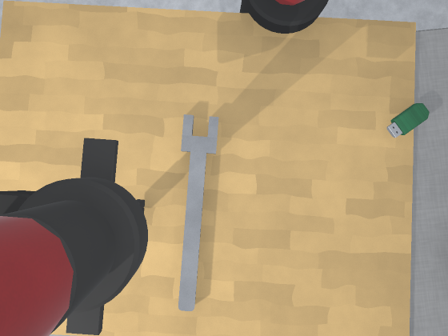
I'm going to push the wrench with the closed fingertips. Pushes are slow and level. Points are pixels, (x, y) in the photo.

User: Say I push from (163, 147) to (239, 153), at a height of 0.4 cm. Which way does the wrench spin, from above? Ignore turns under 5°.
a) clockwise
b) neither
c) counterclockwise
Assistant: a
